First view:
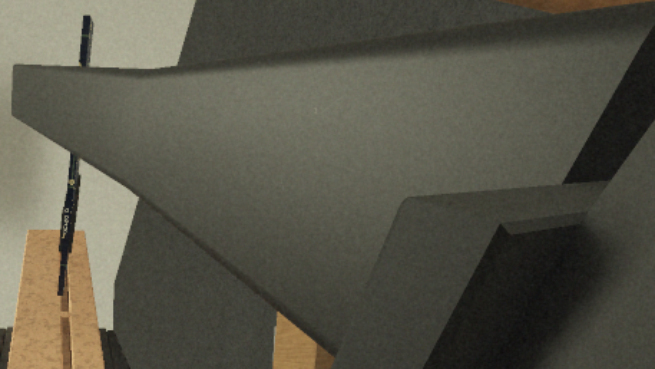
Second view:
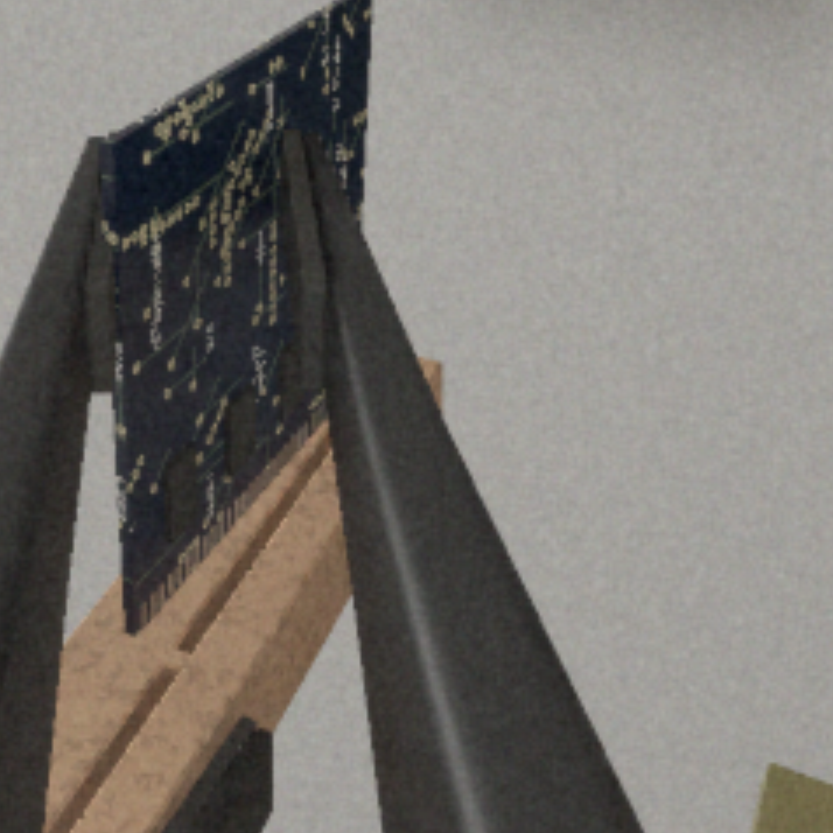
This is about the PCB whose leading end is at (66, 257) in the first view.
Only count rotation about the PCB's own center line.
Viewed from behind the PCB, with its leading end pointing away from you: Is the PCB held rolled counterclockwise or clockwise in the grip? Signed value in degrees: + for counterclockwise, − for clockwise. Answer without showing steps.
-32

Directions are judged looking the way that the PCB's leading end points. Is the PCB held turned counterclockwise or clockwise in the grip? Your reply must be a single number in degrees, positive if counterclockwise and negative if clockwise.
-32
